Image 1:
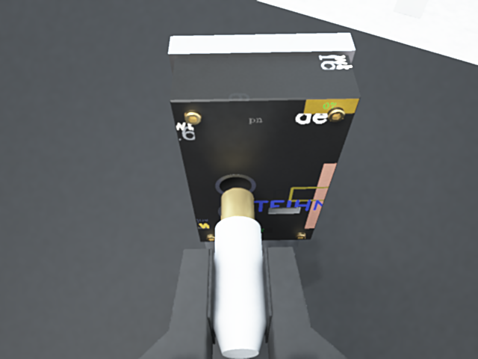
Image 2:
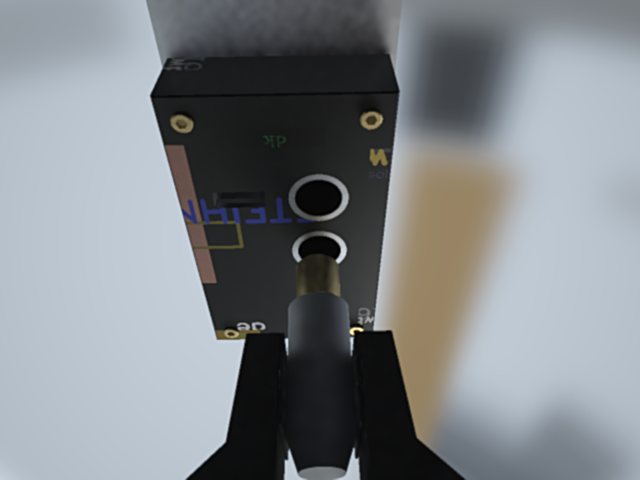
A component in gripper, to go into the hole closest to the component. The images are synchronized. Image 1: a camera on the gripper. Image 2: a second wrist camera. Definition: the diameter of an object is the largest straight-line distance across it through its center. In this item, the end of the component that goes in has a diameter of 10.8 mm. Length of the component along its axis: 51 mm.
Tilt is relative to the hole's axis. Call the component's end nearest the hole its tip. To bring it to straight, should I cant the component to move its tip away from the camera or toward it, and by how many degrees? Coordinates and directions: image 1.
Tip toward the camera, 5°

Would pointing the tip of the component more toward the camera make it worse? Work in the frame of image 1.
No

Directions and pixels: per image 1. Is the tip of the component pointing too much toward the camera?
No
